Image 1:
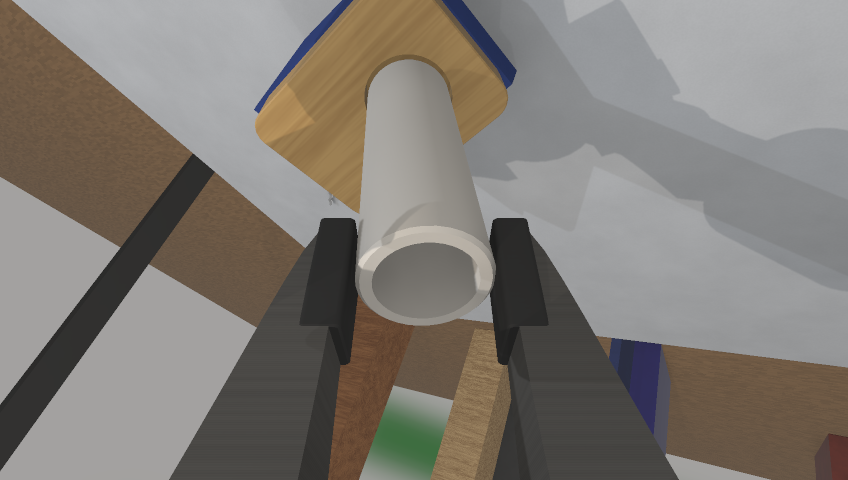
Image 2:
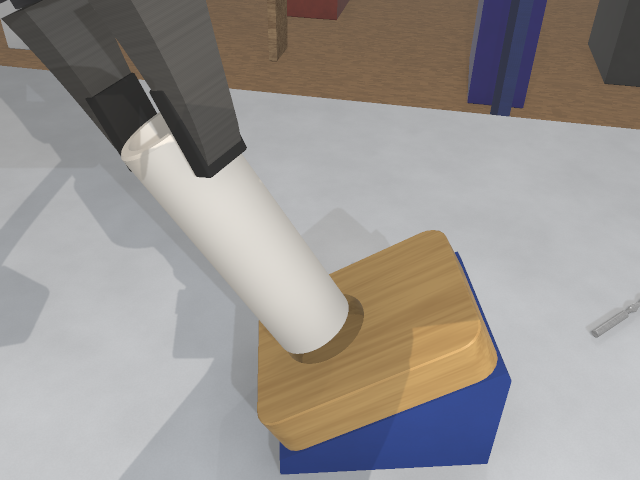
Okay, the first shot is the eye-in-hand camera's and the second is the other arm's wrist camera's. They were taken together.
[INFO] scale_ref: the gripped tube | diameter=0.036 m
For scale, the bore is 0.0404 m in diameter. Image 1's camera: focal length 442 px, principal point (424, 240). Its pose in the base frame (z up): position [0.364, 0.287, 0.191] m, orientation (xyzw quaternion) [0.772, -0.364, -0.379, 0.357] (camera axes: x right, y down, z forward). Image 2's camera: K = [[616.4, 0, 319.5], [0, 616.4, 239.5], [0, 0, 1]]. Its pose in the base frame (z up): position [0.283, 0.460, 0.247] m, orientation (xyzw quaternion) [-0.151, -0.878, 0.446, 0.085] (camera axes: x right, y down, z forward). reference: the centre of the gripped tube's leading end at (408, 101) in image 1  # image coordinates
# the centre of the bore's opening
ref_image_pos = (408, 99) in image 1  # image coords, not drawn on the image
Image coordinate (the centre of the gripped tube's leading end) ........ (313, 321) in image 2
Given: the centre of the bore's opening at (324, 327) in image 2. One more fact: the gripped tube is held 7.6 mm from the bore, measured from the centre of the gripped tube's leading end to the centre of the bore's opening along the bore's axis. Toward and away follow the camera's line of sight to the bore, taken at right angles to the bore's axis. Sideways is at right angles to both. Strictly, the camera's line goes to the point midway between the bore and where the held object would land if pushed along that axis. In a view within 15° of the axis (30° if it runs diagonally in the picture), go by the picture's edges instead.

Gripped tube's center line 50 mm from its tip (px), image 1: (414, 159)
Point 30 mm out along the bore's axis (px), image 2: (292, 284)
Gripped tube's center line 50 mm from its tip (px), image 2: (252, 244)
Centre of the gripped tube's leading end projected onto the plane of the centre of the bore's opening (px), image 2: (321, 331)
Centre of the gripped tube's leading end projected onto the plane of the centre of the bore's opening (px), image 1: (408, 94)
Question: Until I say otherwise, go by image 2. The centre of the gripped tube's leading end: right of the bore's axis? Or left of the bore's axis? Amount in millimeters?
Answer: Left, 2 mm
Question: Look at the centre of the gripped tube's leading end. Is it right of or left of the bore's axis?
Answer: Left
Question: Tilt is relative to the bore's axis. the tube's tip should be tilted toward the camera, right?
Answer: no
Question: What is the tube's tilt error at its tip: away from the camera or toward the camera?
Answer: The tip is off by 2° toward the camera.
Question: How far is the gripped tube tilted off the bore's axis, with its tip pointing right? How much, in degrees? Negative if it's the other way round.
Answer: 1
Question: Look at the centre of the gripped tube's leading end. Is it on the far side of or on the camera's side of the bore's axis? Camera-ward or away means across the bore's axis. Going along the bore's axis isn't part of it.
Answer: Camera's side
